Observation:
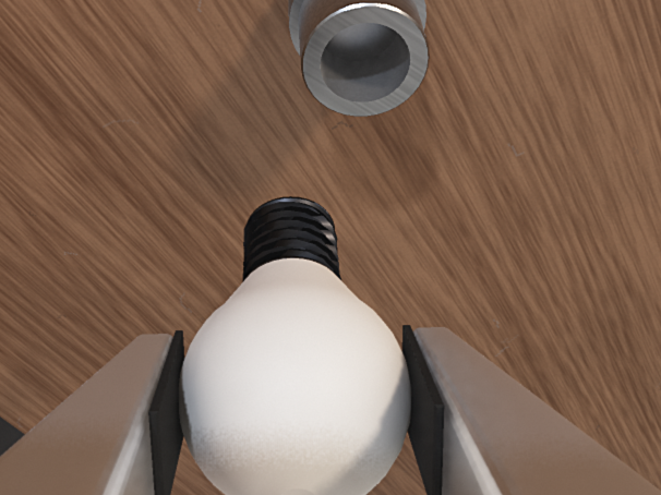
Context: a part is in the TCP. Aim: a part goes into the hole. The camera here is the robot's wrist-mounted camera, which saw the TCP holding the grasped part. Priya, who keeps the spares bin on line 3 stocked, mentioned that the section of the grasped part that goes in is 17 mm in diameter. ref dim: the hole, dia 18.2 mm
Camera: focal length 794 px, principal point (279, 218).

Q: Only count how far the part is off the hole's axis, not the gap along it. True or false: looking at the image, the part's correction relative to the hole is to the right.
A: True

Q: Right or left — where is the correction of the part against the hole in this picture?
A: Right

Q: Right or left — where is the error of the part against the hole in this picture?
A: Left

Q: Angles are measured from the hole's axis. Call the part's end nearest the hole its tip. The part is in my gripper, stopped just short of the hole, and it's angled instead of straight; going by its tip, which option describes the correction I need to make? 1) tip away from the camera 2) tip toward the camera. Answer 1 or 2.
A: 2

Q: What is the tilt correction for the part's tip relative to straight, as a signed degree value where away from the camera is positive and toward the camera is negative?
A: -2°

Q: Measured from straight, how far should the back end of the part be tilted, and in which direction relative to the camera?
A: 2°, away from the camera

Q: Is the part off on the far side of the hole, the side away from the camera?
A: Yes
